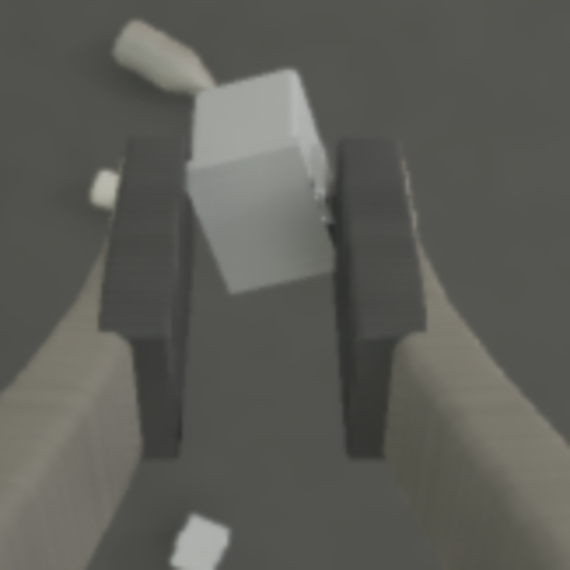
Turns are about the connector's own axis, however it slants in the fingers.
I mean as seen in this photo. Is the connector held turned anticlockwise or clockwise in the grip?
Anticlockwise

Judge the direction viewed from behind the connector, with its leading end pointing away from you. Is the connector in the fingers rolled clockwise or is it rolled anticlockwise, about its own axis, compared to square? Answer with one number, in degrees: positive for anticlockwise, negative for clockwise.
17

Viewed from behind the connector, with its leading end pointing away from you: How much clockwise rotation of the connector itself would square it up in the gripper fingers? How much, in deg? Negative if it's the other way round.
17

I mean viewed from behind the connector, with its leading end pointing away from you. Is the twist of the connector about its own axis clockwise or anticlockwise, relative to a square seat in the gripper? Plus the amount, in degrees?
17° anticlockwise
